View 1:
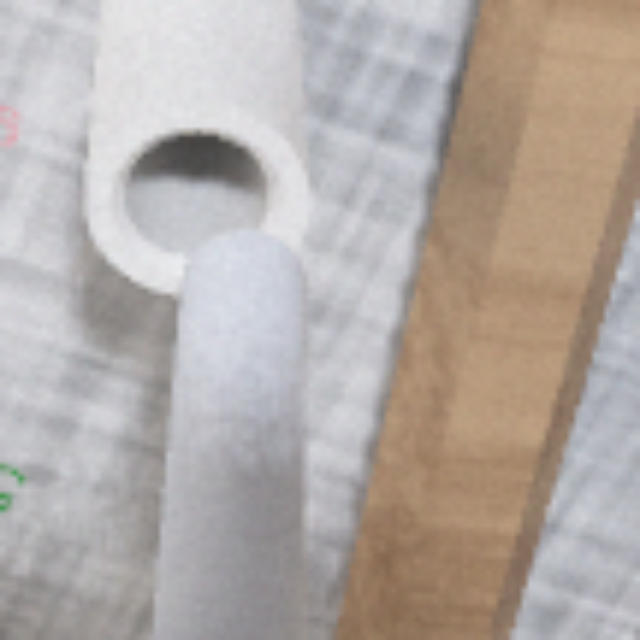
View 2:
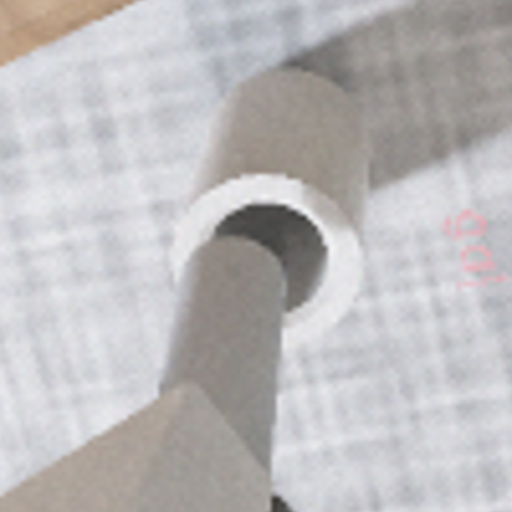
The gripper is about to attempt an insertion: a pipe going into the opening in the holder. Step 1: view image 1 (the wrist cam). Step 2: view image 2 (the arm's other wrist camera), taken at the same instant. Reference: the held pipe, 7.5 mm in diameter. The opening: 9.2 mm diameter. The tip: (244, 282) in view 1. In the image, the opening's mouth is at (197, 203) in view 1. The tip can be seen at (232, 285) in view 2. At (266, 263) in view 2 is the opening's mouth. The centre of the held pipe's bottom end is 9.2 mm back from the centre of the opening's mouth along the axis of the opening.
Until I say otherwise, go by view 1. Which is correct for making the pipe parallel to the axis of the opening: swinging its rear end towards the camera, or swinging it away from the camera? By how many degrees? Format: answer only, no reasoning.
0.7 degrees towards

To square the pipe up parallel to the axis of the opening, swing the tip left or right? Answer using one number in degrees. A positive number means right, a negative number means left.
-2.0

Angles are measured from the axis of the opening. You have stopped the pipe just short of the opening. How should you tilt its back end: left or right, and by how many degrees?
Right, 2.0°
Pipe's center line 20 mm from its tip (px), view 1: (234, 490)
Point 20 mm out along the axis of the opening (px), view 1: (195, 387)
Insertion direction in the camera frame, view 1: [0.00, -0.59, 0.81]
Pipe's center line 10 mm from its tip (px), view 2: (223, 351)
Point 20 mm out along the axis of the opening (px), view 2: (243, 386)
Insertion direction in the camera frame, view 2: [0.03, -0.35, 0.94]
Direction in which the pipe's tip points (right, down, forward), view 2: [0.00, -0.37, 0.93]
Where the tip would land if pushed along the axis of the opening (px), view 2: (243, 234)
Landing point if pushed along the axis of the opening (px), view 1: (242, 203)

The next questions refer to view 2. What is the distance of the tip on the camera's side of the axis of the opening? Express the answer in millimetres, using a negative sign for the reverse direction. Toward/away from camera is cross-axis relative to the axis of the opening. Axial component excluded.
1.9

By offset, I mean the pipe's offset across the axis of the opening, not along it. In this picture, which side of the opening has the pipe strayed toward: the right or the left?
It has strayed toward the left.

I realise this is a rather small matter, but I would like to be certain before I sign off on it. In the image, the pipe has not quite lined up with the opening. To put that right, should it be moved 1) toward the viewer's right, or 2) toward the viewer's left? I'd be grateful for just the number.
1

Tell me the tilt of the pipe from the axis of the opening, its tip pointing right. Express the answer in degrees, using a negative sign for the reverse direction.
-2.0

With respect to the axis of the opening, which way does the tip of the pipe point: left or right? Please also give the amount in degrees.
2.0 degrees left
